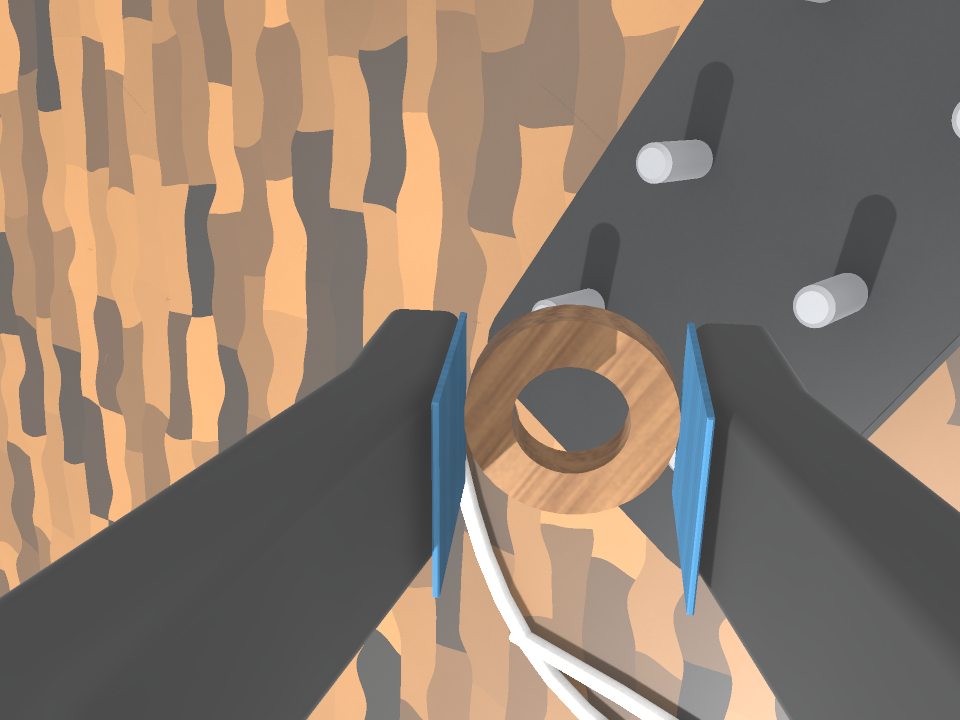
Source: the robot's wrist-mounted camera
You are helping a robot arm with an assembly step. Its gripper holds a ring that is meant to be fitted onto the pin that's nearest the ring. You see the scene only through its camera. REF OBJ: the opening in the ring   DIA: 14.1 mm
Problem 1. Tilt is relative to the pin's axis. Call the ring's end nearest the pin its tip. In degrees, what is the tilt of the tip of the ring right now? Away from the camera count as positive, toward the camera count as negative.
+24°
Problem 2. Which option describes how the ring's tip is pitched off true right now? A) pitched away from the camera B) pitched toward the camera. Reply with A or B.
A
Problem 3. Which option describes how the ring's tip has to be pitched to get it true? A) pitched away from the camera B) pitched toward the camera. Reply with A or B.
B
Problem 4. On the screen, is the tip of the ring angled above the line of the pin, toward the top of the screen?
Yes
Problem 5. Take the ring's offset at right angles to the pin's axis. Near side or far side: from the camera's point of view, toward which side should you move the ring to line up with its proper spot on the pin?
Near side
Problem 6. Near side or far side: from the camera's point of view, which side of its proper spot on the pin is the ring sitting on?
Far side
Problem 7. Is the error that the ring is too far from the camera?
Yes
